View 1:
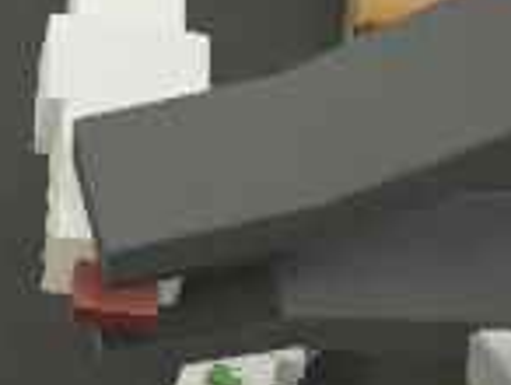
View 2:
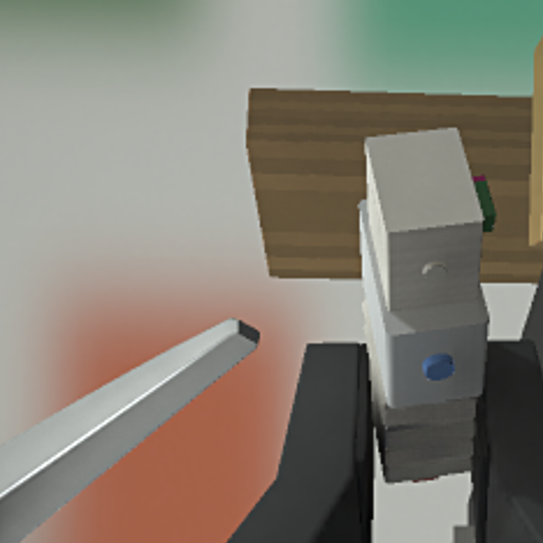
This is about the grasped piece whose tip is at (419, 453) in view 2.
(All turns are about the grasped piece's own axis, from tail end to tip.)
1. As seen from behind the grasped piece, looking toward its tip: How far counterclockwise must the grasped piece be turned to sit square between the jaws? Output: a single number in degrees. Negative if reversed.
-9
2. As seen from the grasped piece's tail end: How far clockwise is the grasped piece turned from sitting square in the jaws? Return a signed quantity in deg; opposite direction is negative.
-9
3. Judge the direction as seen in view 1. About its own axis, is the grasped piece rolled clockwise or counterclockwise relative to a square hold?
Clockwise
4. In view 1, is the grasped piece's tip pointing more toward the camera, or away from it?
Toward
